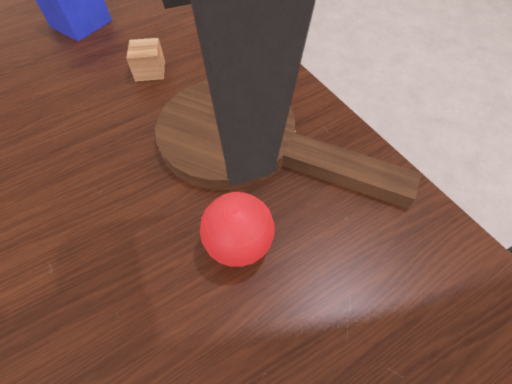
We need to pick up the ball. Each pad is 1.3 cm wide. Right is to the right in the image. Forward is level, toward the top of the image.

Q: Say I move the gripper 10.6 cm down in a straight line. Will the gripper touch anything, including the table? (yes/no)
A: no
